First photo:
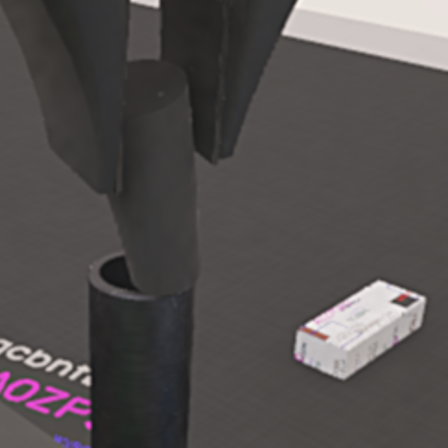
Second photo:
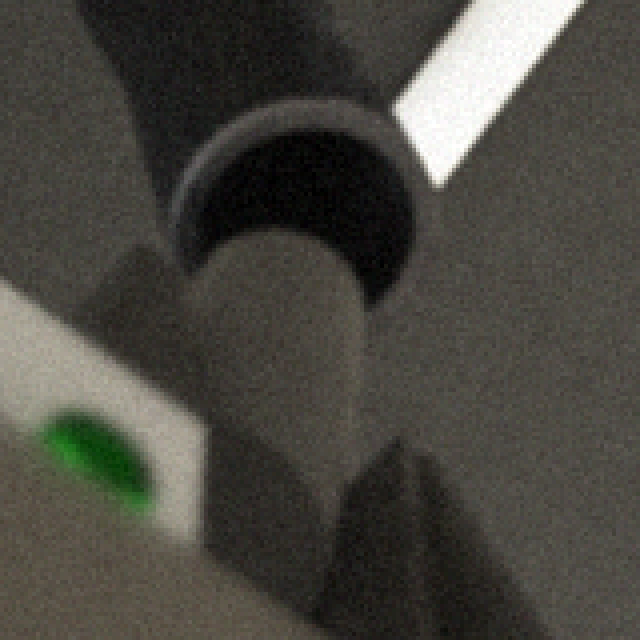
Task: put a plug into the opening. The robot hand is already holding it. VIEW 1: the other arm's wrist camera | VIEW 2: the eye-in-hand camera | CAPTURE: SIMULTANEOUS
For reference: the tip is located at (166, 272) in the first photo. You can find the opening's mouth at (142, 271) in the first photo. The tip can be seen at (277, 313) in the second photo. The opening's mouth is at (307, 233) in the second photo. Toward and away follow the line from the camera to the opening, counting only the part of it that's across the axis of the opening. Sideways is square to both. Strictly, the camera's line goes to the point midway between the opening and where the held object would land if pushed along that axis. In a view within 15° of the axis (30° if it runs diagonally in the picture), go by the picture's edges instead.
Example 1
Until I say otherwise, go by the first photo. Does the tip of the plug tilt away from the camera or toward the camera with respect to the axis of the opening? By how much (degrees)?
away, 15 degrees
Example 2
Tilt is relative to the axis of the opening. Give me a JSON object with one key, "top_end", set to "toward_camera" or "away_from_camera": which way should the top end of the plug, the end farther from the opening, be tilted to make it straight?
{"top_end": "away_from_camera"}
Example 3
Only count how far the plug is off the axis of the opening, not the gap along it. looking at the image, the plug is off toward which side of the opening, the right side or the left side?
the right side
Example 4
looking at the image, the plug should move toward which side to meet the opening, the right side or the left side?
the left side
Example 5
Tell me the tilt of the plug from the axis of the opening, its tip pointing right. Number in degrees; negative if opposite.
9
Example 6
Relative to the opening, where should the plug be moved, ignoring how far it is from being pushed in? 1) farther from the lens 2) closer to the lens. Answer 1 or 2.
1
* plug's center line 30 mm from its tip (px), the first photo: (138, 110)
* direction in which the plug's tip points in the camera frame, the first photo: [0.15, 0.66, 0.73]
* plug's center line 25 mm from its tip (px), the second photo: (213, 472)
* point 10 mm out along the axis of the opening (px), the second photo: (334, 295)
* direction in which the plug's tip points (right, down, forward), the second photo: [0.14, -0.39, 0.91]
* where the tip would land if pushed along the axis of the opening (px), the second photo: (273, 301)
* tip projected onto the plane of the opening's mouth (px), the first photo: (165, 282)
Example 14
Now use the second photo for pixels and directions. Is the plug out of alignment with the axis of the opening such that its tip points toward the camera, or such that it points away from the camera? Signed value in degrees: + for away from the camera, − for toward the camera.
10
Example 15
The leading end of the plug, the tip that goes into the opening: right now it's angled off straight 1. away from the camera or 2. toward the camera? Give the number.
1
